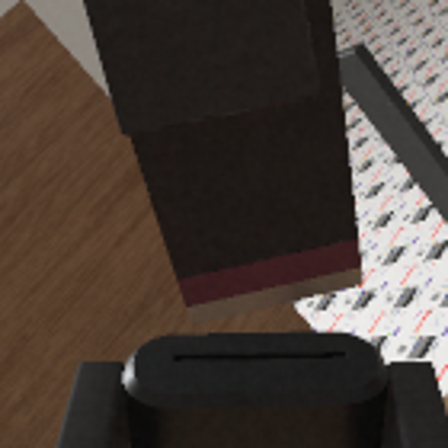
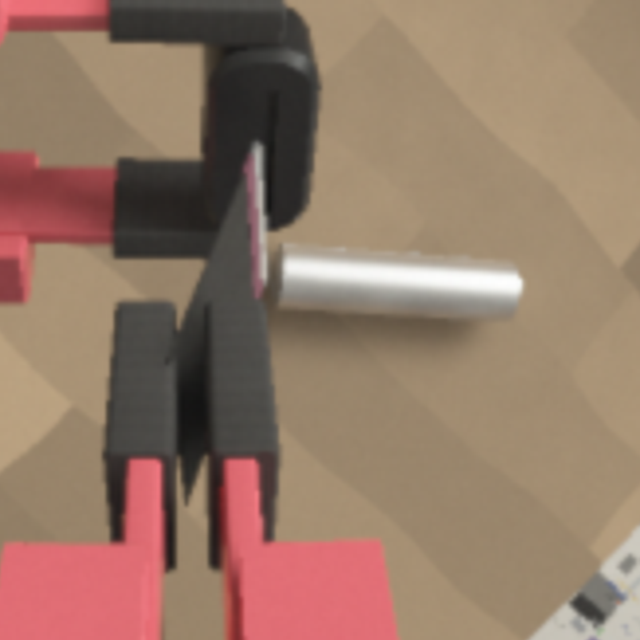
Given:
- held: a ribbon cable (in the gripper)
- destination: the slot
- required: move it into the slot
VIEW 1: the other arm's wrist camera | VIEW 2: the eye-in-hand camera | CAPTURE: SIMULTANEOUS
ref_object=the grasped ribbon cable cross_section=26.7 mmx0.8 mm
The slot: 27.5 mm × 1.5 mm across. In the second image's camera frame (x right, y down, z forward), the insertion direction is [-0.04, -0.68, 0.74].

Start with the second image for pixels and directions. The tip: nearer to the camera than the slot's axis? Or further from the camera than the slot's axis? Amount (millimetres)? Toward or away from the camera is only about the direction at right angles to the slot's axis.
further, 2 mm
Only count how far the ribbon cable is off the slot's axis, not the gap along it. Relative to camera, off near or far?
Far
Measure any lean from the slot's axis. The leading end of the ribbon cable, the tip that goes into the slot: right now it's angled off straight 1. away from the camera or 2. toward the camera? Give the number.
1
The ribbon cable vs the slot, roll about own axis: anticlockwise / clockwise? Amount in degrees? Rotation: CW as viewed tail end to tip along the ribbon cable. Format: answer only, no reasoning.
anticlockwise, 6 deg
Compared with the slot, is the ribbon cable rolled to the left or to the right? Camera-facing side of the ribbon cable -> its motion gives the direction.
left
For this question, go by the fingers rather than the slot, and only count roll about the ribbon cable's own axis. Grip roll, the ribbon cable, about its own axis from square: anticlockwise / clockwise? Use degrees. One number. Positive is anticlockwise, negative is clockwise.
4
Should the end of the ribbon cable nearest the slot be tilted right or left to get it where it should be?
left
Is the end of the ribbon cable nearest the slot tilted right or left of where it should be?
right
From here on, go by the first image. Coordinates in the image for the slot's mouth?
(260, 355)
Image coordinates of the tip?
(277, 303)
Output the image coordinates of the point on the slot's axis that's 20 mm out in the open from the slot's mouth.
(260, 244)
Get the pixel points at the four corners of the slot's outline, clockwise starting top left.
(174, 354), (345, 350), (346, 356), (174, 359)
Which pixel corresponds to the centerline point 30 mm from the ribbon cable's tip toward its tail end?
(244, 149)
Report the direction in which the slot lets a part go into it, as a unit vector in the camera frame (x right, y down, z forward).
[0.00, 0.88, 0.48]
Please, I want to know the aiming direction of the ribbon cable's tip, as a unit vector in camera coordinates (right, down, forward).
[0.16, 0.69, 0.71]
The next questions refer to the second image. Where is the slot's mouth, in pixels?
(269, 156)
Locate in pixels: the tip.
(261, 211)
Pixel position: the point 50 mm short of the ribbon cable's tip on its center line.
(185, 414)
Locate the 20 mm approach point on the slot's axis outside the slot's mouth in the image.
(281, 237)
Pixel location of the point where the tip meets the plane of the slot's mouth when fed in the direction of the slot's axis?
(255, 167)
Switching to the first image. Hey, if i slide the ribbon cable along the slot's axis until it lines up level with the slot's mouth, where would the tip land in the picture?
(276, 363)
